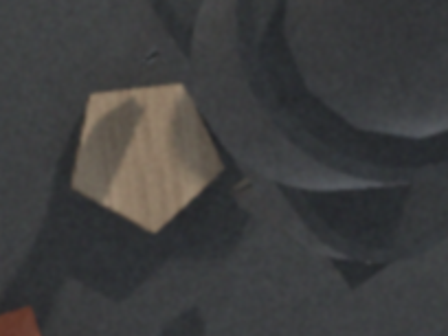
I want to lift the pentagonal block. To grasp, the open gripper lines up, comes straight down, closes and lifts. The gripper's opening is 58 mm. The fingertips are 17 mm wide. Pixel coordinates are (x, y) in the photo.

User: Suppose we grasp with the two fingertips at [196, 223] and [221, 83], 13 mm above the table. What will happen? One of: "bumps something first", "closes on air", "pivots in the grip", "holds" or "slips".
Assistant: slips
